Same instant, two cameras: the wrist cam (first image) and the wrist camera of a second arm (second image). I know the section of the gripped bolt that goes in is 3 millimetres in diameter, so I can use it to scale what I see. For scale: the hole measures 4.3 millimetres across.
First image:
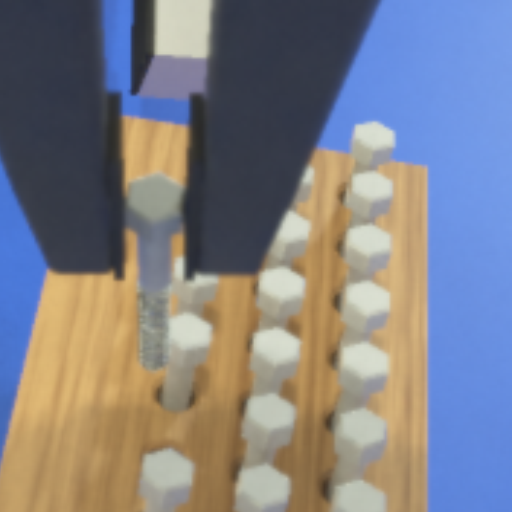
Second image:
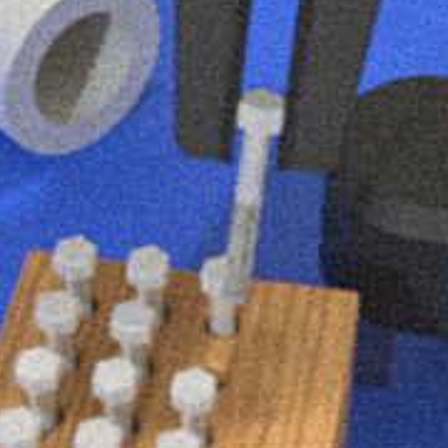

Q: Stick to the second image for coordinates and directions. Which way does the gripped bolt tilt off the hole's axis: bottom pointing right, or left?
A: Left

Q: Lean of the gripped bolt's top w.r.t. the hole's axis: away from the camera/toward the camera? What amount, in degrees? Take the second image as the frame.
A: Away, 11 degrees

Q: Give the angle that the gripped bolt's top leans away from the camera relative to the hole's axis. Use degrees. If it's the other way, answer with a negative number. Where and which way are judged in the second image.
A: 11

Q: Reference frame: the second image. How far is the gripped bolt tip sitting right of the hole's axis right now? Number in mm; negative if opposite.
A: 3.0

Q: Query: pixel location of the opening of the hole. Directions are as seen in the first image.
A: x=166, y=459

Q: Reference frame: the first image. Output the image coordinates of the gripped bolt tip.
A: x=153, y=358

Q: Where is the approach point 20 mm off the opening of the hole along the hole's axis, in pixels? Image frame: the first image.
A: x=192, y=323

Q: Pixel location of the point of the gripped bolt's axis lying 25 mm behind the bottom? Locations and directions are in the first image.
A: x=155, y=201

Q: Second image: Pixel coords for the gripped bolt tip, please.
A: x=233, y=297

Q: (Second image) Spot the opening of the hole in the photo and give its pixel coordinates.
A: x=208, y=378

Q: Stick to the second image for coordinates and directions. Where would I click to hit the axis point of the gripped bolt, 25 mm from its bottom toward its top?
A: x=262, y=106

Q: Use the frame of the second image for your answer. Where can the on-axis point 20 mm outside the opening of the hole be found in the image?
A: x=207, y=263

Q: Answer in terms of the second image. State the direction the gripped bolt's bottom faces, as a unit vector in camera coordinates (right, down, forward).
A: [-0.14, 0.78, 0.62]

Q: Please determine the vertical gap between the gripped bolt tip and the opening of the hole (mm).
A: 14.7 mm

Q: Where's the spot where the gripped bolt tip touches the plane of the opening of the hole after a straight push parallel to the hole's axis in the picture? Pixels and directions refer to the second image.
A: x=233, y=379

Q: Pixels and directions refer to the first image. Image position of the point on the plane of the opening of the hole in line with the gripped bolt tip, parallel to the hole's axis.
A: x=137, y=456
